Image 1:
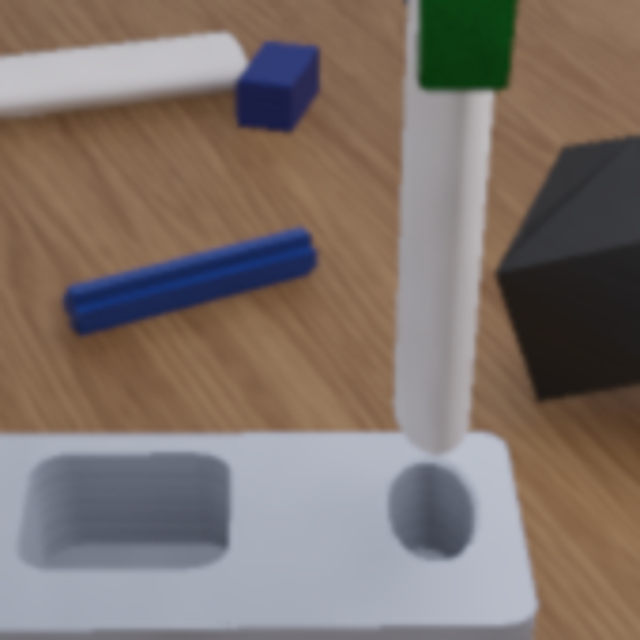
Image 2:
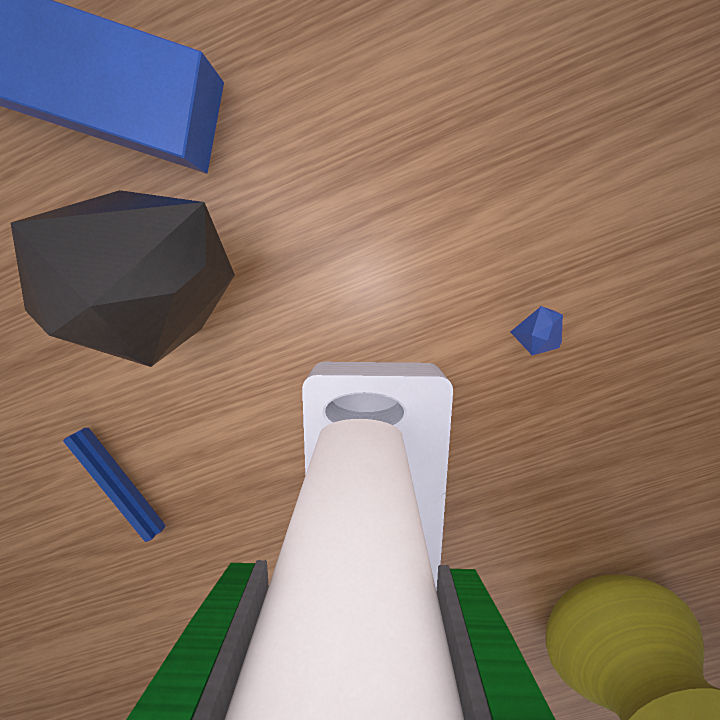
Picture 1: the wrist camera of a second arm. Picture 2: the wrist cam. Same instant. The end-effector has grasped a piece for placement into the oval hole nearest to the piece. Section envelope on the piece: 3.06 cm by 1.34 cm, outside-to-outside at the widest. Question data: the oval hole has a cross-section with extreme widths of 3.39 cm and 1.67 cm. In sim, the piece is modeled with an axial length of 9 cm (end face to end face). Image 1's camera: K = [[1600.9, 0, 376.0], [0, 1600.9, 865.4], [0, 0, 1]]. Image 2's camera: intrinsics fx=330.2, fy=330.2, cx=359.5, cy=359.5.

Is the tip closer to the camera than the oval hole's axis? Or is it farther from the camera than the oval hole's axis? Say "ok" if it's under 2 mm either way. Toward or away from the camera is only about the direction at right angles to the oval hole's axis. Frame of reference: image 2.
ok
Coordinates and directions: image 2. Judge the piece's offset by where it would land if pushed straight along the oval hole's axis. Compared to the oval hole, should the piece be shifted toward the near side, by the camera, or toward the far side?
Toward the near side, 0.8 mm.
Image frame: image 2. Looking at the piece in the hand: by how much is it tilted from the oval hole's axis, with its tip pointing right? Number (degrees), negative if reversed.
0
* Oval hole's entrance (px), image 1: [431, 506]
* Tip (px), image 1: [431, 409]
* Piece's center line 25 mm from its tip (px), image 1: [438, 277]
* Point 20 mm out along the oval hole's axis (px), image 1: [436, 411]
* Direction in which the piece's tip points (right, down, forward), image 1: [-0.02, 0.69, 0.72]
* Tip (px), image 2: [360, 435]
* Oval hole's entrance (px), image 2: [364, 413]
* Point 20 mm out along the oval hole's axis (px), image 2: [363, 434]
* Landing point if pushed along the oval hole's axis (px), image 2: [362, 414]
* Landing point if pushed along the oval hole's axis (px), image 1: [426, 503]
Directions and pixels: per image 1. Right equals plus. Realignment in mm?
0.9 mm
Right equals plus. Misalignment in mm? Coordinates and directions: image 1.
-0.9 mm
